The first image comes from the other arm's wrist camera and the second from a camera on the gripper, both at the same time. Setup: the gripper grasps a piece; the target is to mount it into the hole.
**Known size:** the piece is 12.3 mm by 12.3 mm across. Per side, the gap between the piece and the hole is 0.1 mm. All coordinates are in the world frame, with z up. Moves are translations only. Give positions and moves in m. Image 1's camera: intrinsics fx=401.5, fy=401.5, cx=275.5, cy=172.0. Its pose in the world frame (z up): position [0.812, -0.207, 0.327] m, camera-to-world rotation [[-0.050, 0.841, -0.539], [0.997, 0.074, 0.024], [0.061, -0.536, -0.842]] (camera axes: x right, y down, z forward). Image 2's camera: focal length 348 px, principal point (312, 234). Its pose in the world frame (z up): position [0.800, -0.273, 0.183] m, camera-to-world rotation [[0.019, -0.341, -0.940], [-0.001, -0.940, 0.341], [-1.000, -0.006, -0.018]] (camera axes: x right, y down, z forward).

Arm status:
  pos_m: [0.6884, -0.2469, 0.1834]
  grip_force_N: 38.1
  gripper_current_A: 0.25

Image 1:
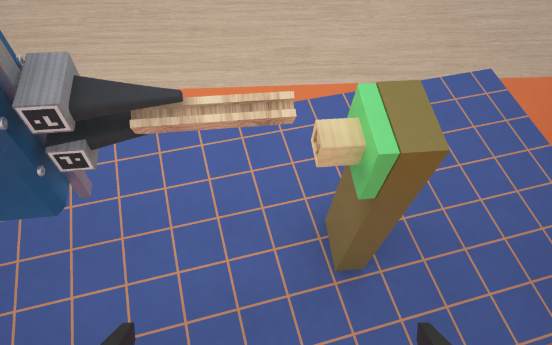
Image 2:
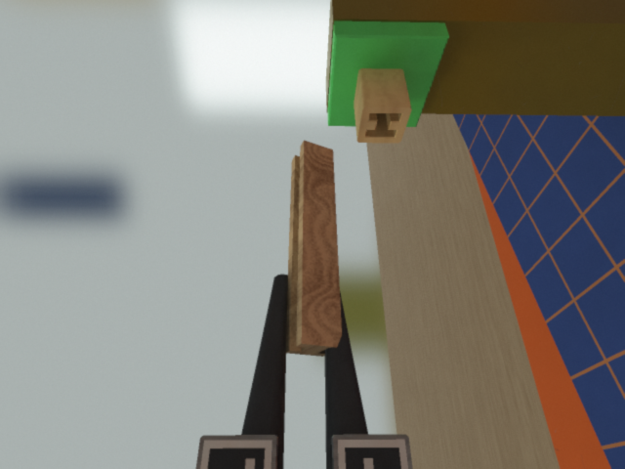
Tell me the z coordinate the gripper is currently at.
0.1834
